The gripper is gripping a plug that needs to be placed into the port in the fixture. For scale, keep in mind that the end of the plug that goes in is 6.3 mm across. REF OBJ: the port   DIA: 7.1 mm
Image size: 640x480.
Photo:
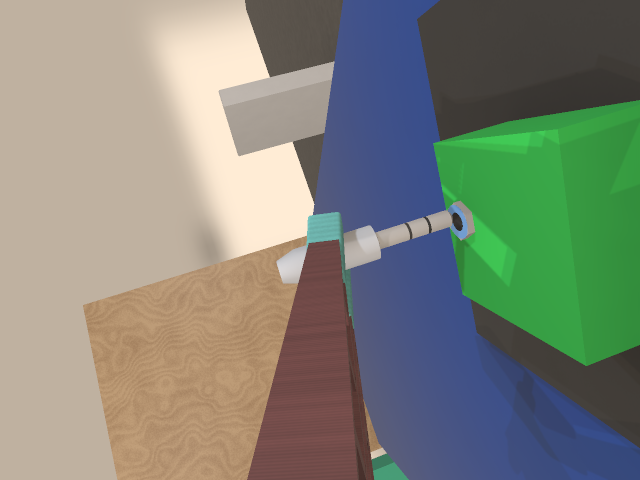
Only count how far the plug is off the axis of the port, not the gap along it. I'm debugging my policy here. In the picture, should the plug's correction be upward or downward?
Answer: Downward

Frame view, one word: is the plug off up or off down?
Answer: up

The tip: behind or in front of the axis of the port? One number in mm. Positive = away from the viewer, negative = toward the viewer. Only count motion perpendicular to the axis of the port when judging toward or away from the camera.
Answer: +1.1

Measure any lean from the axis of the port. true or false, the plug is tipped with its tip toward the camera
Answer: true

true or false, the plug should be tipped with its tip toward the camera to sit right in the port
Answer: false
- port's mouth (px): (457, 221)
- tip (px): (450, 217)
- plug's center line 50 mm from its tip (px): (321, 258)
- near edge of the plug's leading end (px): (452, 216)
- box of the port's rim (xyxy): [452, 212, 462, 231]
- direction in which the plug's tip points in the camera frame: [0.95, -0.30, 0.10]
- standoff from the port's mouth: 1.6 mm
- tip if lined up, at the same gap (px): (453, 223)
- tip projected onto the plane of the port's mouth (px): (453, 216)
